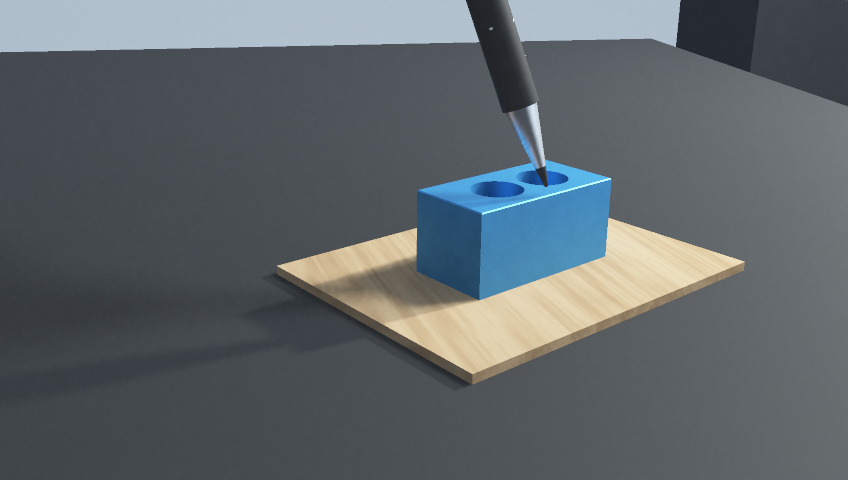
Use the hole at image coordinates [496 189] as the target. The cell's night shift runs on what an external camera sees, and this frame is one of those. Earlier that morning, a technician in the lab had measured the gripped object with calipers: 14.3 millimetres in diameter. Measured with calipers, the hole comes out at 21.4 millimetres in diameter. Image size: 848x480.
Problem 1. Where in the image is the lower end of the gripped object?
(546, 186)
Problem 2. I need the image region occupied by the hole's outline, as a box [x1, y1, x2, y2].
[469, 181, 524, 197]
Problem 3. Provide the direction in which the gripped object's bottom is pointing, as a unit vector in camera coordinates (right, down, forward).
[0.33, 0.91, 0.24]
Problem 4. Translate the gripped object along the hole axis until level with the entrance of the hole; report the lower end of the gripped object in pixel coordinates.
(546, 194)
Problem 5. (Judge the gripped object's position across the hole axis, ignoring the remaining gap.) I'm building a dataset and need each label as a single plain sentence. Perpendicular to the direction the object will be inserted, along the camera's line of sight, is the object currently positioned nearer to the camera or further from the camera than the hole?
It is positioned nearer to the camera.
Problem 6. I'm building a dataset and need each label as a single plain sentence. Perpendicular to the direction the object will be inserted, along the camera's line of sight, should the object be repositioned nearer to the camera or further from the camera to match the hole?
It should be repositioned further from the camera.
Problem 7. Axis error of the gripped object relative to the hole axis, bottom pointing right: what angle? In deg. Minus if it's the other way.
+20
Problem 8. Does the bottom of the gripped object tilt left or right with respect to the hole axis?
Right
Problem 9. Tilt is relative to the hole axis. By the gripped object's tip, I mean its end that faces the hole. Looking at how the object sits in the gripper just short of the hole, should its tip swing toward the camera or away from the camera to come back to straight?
Its tip should swing 3° away from the camera.
